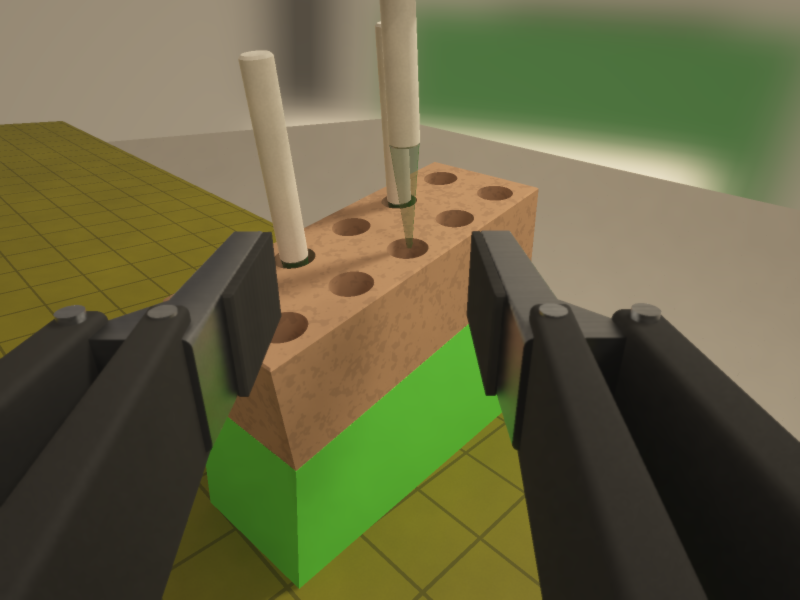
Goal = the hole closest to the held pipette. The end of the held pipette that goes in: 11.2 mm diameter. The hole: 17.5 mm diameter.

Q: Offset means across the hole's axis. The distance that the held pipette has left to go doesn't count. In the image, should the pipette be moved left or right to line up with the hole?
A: Left
